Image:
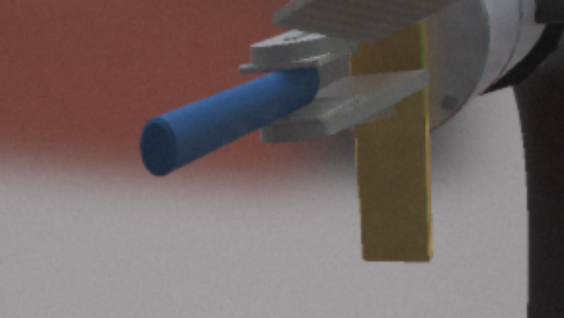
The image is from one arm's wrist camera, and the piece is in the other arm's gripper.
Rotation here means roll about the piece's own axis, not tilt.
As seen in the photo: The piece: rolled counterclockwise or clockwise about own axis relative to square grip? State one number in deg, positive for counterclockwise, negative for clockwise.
-15.5
